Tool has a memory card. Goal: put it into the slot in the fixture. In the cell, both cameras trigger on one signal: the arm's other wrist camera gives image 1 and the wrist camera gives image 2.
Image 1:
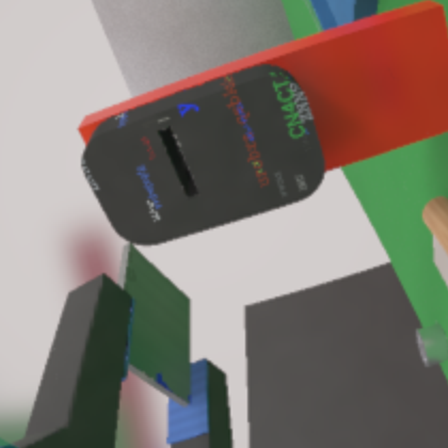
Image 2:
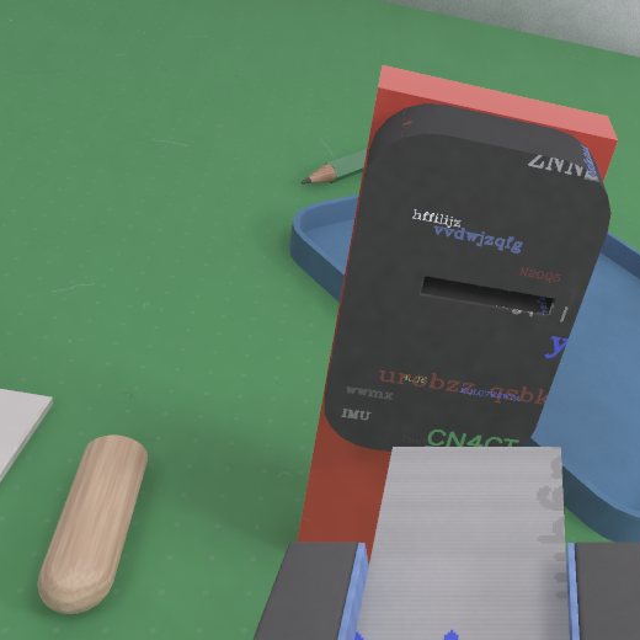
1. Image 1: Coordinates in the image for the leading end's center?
[158, 273]
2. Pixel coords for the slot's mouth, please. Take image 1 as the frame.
[179, 163]
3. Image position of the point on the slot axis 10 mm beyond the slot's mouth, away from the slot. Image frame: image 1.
[177, 178]
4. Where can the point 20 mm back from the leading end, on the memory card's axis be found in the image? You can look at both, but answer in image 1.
[154, 336]
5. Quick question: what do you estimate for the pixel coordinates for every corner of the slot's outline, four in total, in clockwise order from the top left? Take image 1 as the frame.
[158, 131], [170, 127], [199, 194], [188, 198]
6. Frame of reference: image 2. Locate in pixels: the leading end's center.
[477, 451]
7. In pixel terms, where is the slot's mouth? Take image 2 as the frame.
[488, 296]
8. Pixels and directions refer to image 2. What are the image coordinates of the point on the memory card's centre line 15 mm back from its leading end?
[470, 535]
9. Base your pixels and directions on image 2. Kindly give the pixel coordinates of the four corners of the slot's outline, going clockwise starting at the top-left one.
[424, 277], [553, 299], [548, 315], [420, 294]
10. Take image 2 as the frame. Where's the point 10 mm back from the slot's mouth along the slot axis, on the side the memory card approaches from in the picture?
[490, 327]
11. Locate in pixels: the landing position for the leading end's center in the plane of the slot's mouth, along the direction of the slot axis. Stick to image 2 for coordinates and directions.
[469, 272]
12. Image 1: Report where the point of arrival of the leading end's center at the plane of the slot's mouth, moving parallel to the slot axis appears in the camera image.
[171, 181]
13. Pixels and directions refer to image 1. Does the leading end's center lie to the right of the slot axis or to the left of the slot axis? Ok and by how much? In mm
Left, 2 mm
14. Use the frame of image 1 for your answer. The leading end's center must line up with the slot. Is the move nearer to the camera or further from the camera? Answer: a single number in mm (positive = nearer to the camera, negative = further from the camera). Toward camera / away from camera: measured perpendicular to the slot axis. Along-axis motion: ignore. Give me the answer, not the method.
7
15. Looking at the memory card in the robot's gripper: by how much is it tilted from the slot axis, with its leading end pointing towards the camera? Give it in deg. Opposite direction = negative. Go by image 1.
4
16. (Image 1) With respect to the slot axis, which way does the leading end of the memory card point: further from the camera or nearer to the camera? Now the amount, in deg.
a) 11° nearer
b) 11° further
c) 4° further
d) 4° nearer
d
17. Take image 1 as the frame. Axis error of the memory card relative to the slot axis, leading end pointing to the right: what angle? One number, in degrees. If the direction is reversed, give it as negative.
-3
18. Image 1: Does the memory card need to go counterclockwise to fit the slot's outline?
No
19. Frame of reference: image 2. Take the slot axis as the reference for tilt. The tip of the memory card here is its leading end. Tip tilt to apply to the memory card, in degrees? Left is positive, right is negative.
+5°
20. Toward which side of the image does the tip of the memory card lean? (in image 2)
Right
